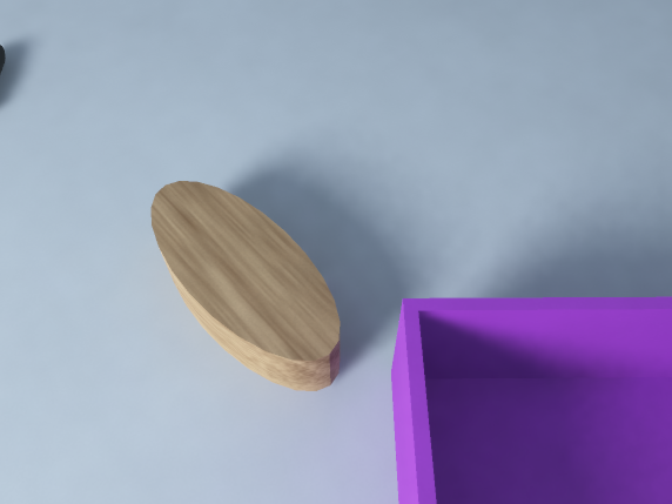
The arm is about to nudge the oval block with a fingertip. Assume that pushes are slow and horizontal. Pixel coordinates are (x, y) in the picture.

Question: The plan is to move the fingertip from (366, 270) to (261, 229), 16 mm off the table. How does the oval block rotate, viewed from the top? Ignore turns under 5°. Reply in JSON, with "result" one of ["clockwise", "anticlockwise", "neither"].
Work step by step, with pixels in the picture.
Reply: In the picture, it goes mostly left.
The center of mass is at (243, 280). Projected to the push's height, it's at (242, 273).
The push's line passes above the center of mass.
Pushing left, above the center of mass, turns it counterclockwise.
Answer: {"result": "anticlockwise"}
